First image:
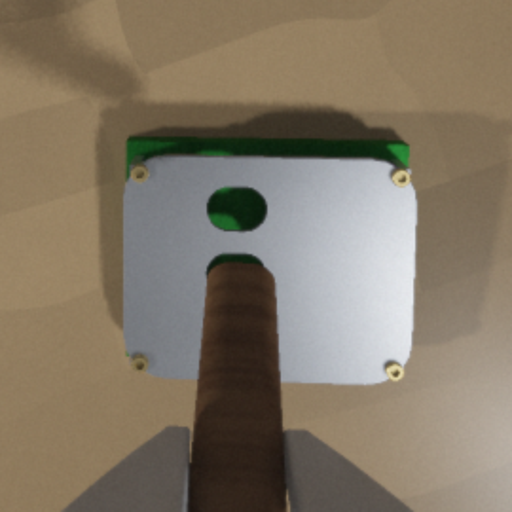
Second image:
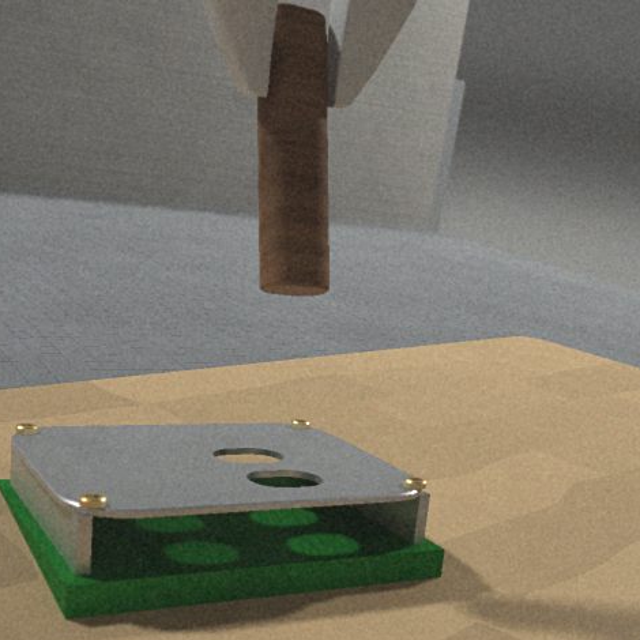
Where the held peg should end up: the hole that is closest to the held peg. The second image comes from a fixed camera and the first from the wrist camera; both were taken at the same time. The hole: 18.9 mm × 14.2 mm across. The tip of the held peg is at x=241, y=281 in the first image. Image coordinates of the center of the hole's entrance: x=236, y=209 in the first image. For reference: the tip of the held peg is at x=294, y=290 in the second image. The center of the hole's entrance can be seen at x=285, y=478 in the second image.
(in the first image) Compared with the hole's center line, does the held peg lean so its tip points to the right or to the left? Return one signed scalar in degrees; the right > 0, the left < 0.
3
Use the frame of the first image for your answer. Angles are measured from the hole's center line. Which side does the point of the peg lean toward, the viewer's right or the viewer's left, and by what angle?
The viewer's right, 3°
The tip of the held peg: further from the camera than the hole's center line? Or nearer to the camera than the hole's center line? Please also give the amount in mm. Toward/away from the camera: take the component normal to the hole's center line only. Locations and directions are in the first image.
further, 3.6 mm
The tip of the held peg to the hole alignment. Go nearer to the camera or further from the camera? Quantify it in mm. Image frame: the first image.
nearer, 3.6 mm
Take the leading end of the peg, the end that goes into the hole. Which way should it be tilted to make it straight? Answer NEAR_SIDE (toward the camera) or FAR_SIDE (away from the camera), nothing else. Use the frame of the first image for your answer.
FAR_SIDE
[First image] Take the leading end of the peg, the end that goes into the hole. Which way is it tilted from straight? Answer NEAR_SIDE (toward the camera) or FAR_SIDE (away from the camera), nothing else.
NEAR_SIDE
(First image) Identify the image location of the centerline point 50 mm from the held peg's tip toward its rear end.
x=236, y=486
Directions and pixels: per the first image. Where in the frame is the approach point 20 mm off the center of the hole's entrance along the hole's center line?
x=238, y=232
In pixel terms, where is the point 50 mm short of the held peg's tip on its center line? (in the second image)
x=292, y=72
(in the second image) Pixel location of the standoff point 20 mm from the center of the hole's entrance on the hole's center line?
x=292, y=396
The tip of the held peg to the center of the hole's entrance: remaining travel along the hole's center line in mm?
43.7 mm
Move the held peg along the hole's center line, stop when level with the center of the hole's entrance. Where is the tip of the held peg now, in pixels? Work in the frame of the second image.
x=277, y=474
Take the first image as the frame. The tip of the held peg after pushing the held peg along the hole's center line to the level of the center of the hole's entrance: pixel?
x=237, y=220
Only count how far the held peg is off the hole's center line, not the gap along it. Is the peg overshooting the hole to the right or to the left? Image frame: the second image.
left
